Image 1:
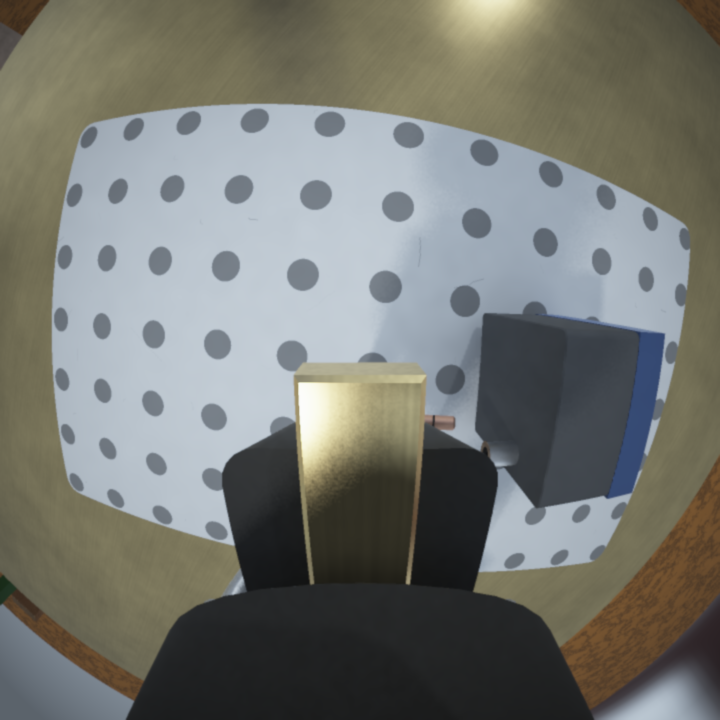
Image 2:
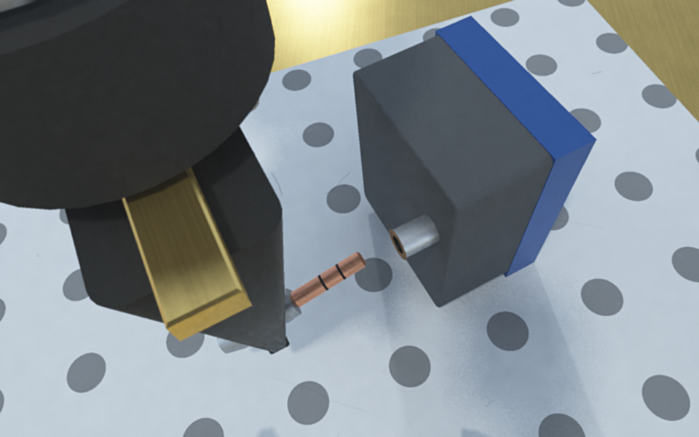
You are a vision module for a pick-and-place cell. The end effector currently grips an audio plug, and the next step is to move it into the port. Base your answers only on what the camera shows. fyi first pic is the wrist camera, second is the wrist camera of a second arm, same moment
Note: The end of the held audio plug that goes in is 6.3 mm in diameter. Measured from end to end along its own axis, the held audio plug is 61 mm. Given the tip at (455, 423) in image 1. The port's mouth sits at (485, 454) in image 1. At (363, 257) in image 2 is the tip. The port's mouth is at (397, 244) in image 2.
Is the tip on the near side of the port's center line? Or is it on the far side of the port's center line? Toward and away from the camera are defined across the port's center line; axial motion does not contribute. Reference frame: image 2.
Far side

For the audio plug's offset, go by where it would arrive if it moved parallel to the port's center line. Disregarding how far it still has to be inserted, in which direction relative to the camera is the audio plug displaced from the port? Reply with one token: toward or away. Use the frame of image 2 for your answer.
away

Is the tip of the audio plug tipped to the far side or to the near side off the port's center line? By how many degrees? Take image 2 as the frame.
Near side, 11°
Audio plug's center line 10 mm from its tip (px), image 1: (432, 422)
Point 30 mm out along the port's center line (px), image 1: (413, 458)
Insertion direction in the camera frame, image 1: [1.00, 0.00, 0.00]
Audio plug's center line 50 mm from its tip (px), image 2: (247, 329)
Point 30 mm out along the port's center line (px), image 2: (317, 285)
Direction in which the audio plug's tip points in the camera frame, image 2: [0.85, -0.53, -0.02]
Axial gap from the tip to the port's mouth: 9.7 mm
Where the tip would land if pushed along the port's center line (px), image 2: (386, 246)
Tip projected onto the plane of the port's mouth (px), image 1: (476, 422)

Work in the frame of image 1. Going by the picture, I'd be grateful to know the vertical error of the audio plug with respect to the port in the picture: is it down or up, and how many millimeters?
Up, 13.9 mm

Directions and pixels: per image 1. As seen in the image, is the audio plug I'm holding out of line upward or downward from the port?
upward

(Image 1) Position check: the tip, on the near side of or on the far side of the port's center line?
Far side

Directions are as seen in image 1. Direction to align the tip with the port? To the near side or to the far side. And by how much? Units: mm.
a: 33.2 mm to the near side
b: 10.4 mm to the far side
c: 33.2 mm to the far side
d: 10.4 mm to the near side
d
